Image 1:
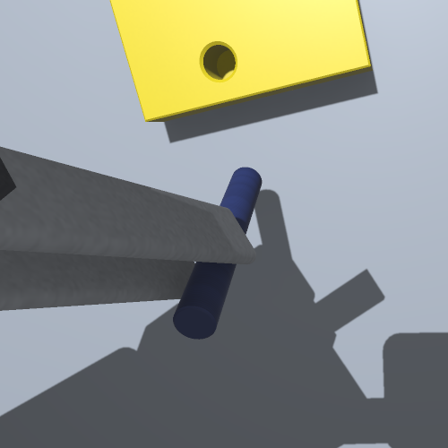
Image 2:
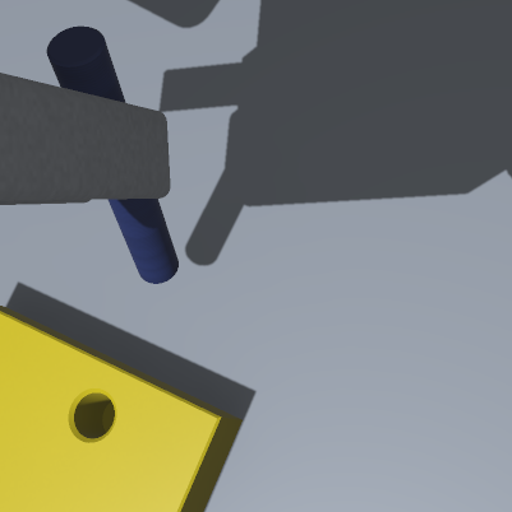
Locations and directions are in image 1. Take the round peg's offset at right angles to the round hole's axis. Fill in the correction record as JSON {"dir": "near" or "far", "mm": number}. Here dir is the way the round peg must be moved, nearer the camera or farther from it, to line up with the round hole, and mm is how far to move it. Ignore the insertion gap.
{"dir": "far", "mm": 6.2}

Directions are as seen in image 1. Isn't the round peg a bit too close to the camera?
Yes

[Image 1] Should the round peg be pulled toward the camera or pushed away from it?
pushed

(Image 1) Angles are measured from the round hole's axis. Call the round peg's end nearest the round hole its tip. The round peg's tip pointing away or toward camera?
away

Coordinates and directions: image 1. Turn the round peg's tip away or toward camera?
toward

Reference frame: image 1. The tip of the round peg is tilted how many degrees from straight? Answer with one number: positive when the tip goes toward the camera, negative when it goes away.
-2°

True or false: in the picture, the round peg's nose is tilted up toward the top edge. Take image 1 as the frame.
True

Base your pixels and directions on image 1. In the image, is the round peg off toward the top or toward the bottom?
Bottom
